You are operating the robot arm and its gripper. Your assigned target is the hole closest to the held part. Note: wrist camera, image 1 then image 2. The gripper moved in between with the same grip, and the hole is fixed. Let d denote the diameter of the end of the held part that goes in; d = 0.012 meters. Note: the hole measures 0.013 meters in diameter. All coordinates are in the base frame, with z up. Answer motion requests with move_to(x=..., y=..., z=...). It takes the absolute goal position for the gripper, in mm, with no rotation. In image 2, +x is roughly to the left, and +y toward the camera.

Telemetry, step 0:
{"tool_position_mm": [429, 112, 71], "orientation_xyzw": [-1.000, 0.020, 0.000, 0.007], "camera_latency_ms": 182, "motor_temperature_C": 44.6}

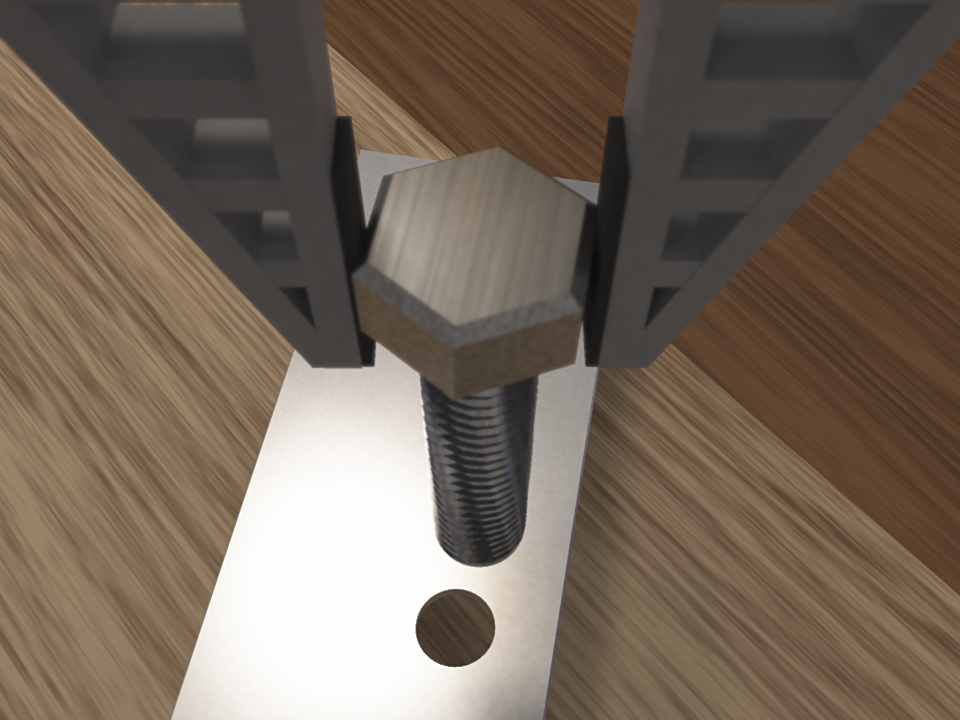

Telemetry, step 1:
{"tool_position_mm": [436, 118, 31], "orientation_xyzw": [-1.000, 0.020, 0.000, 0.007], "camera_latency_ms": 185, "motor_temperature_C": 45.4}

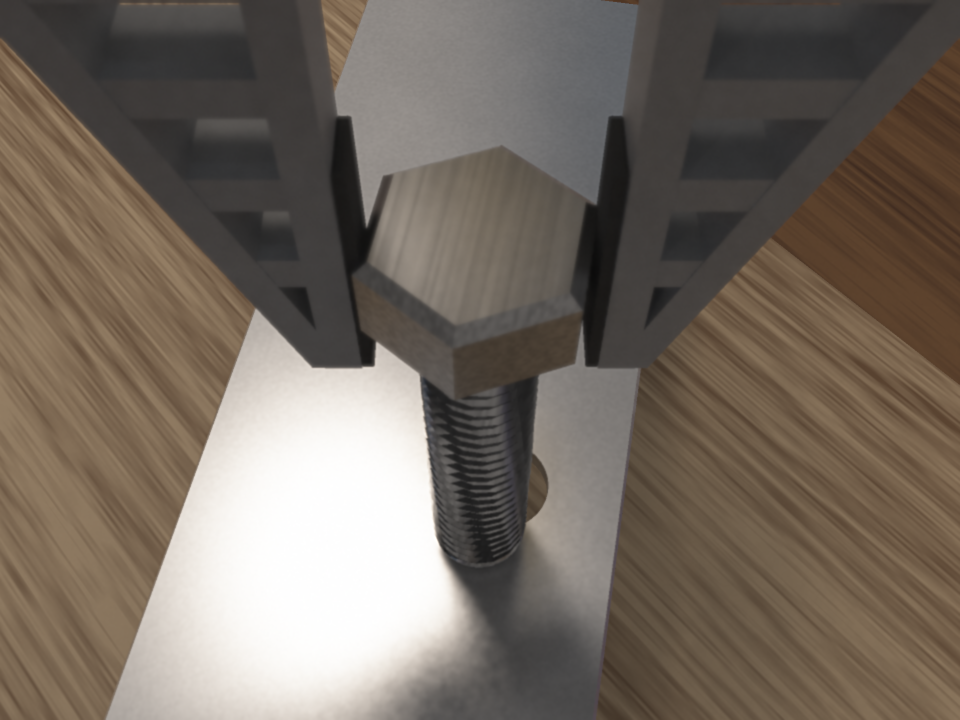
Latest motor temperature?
45.4 C

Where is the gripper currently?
[436, 118, 31]

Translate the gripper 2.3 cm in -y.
move_to(x=436, y=95, z=31)

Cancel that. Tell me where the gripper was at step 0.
[429, 112, 71]
